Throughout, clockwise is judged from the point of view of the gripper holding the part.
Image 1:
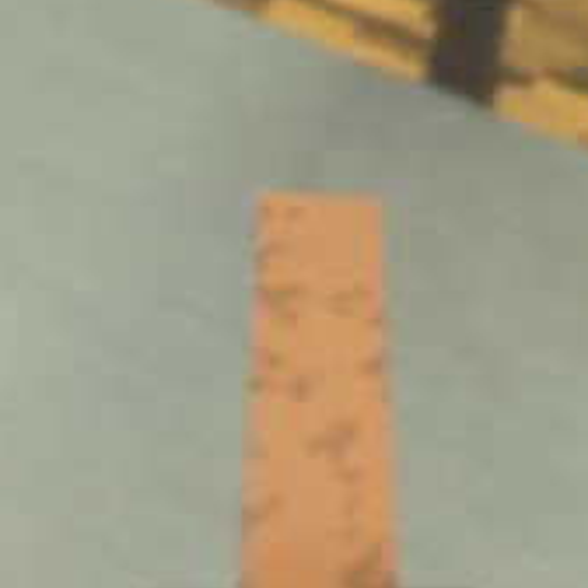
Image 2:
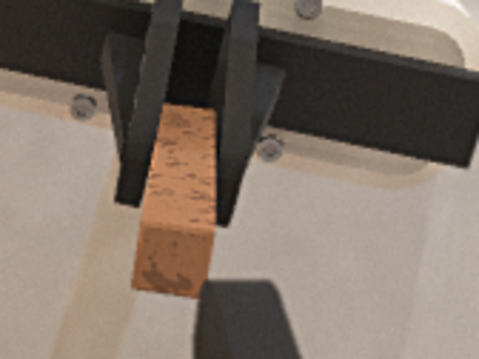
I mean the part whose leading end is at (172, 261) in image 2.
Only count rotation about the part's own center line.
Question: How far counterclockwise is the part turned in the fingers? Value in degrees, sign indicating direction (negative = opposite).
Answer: -5
